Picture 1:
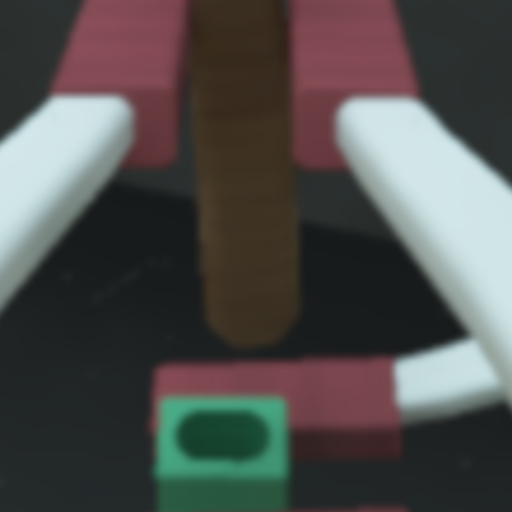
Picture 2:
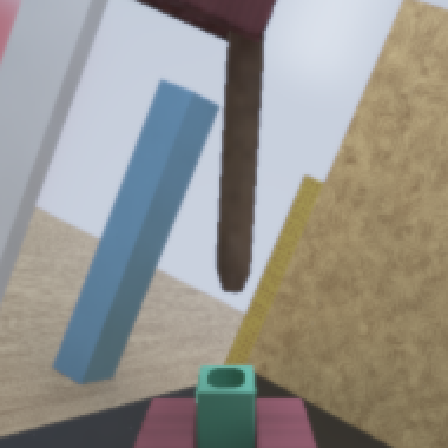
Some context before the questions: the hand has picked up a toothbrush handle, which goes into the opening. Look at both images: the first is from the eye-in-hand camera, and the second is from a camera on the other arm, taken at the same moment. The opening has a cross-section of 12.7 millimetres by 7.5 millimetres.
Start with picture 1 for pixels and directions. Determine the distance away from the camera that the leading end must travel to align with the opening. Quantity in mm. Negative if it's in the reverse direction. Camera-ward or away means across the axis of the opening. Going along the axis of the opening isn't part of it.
-1

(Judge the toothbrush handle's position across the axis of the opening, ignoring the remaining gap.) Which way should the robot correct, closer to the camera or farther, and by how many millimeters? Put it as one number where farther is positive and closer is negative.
-1 mm

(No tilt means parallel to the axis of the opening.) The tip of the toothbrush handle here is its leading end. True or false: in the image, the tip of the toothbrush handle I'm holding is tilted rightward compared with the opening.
True

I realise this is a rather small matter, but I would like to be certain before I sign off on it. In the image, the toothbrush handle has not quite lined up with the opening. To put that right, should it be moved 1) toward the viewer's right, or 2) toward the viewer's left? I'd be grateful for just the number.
2

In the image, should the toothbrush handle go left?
Yes

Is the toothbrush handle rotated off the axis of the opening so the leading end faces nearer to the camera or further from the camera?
Nearer

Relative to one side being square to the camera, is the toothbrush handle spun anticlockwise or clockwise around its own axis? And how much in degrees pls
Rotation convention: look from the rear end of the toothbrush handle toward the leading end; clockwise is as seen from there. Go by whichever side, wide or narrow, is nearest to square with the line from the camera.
Anticlockwise, 4.0 degrees

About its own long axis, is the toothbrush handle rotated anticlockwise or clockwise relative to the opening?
Anticlockwise

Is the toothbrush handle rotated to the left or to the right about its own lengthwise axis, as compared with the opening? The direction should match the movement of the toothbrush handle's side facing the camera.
Right

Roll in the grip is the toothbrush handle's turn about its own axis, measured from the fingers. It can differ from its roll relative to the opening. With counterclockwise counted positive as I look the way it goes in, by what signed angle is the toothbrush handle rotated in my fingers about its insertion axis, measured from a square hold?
6.6°

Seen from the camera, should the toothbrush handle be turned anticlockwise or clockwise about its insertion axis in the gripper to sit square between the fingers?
Clockwise
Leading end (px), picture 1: (254, 333)
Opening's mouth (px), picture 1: (222, 435)
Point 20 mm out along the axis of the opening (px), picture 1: (221, 336)
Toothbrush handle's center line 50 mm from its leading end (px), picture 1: (238, 11)
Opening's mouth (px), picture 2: (226, 377)
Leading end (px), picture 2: (231, 289)
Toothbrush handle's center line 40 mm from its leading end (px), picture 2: (244, 71)
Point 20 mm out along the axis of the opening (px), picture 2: (226, 280)
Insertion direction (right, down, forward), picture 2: [0.00, 0.97, 0.24]
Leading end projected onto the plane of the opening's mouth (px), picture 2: (231, 384)
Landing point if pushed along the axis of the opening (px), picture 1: (253, 427)

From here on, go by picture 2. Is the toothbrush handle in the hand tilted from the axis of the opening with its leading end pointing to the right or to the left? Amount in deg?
Left, 3.3 degrees

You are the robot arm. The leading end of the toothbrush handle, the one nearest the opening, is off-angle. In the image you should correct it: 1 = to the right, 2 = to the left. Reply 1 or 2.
1
